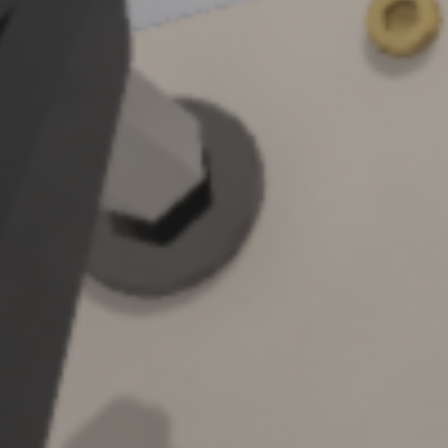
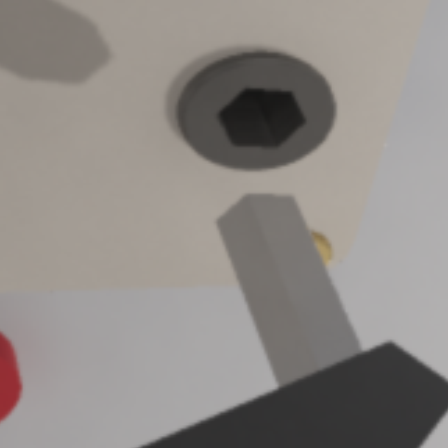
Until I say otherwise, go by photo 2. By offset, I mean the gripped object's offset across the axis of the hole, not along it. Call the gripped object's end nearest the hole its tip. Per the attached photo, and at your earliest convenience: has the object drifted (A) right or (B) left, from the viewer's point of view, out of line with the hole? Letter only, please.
B
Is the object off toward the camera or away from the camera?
away from the camera
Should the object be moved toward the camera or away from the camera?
toward the camera
